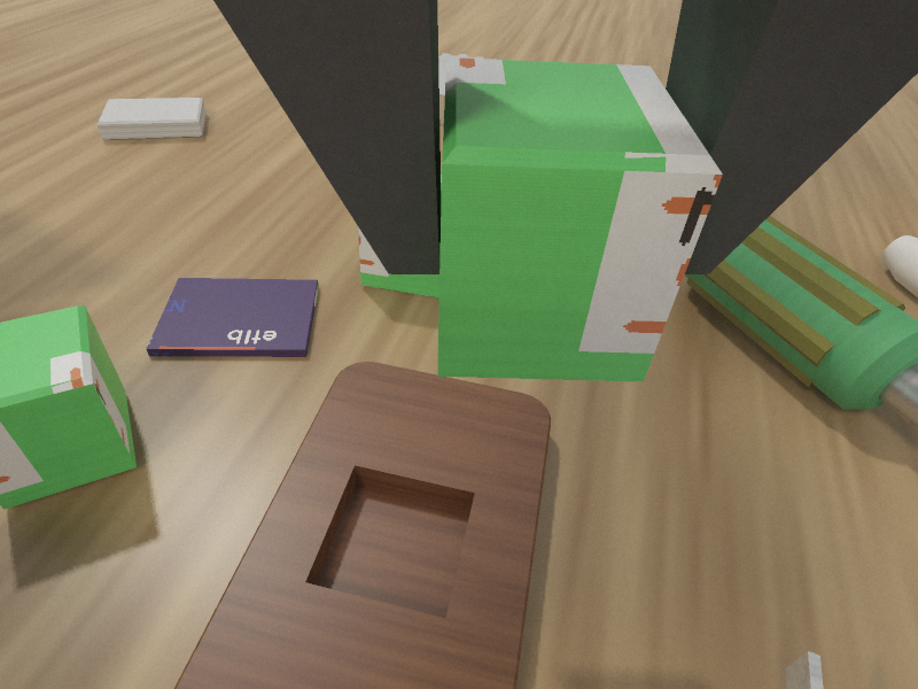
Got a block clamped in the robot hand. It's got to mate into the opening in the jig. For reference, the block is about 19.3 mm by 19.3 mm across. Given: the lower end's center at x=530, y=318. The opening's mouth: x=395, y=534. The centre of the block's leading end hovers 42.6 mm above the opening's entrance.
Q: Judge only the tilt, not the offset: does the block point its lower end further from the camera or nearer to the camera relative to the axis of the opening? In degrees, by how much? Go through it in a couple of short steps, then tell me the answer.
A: If it were straight, the block would be seen about 50° from end-on
It's seen about 49° from end-on
Its top leans 50 - 49 = 1° nearer to the camera, so its lower end points further from the camera
=> 1 deg further
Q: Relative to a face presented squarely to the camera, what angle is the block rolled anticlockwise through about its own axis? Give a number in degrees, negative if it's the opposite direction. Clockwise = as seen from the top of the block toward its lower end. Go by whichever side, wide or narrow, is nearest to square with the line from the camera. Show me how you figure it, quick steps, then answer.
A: Across its lower end, its midline runs from x=448, y=315 to x=612, y=320
Square to the camera, that would run from x=450, y=305 to x=613, y=331
So it's rolled about 11° anticlockwise
=> 11
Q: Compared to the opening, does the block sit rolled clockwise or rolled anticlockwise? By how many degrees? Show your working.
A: Across its lower end, its midline runs from x=448, y=315 to x=612, y=320
Matched to the opening, that would run from x=450, y=304 to x=613, y=332
So it's rolled about 12° anticlockwise
=> 12 deg anticlockwise
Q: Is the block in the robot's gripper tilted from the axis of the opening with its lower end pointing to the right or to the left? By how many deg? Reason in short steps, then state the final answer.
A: Lower end at x=530, y=318
20 mm back along its center line: x=560, y=136
If it were straight, that would be at x=567, y=135
The difference has a component of 7.4 px to the left
At about 12.07 px/mm, that's 7.4 / 12.07 = 0.6 mm
Its top leans asin(0.6 / 20) = 2° that way, so its lower end points to the right
=> 2 deg right
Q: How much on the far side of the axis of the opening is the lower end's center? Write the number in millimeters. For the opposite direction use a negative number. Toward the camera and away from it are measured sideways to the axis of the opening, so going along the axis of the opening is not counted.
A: 3.3
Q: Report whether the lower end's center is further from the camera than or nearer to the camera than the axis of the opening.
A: Further
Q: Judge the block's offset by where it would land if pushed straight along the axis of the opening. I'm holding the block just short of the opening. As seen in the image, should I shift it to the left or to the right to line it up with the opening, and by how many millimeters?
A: To the left, 14.0 mm
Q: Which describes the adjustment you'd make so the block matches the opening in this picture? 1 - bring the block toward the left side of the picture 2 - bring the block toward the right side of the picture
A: 1
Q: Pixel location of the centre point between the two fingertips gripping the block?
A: x=543, y=255
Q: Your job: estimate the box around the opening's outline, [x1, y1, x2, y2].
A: [305, 465, 474, 618]
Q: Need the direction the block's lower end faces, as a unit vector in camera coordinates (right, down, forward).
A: [-0.04, 0.72, 0.69]
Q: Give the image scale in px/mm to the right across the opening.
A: 6.6
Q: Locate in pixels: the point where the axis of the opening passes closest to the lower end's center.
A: x=395, y=325
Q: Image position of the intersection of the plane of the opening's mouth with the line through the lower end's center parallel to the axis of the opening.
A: x=488, y=524
